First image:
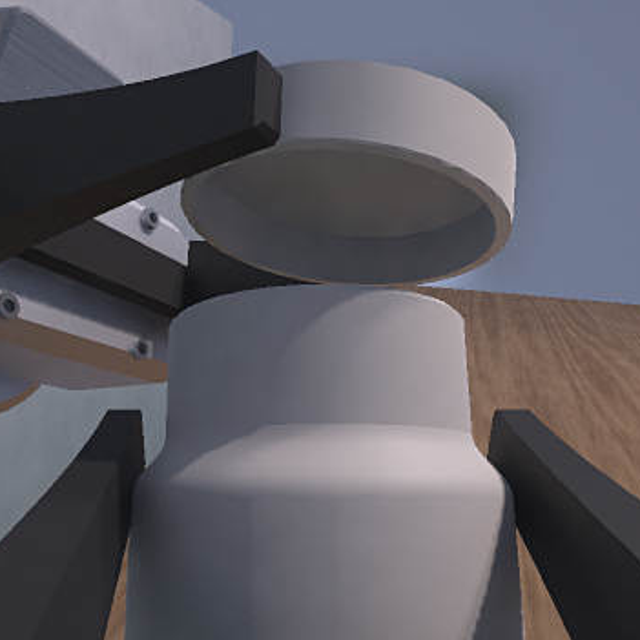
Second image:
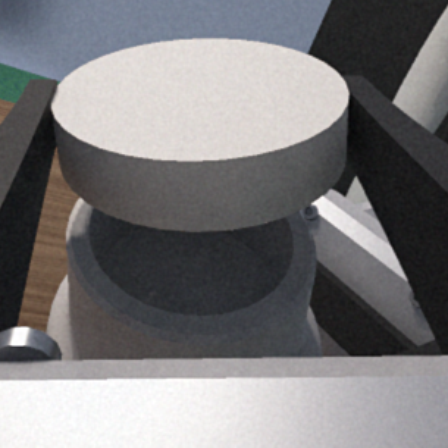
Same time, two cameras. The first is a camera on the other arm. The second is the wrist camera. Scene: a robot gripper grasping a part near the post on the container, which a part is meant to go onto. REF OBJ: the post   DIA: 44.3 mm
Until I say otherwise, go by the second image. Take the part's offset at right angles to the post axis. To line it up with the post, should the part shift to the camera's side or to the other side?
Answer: the camera's side

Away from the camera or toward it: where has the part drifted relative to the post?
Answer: Away from it

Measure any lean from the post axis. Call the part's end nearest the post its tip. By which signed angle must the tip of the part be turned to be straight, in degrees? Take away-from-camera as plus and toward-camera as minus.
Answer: +5.6°

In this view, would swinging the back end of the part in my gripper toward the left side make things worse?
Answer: Yes
